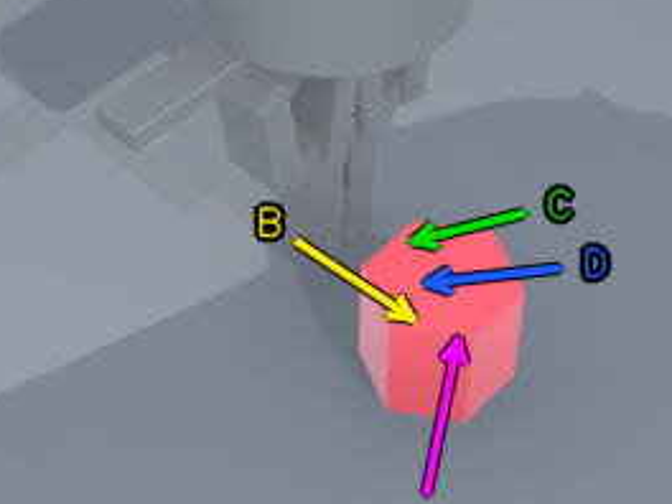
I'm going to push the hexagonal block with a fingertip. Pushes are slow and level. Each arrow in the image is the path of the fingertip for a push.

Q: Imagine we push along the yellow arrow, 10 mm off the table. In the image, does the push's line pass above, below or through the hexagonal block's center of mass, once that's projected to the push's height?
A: Through it

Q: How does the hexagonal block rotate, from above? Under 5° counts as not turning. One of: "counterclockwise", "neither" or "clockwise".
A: neither
